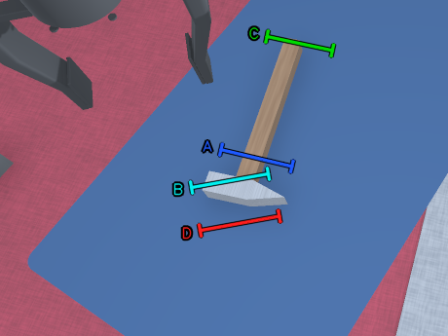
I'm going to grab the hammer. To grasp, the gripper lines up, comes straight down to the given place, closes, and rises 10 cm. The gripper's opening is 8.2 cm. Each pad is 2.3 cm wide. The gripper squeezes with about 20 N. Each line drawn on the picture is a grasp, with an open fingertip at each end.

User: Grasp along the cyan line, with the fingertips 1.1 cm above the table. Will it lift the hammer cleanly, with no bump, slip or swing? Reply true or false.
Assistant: true
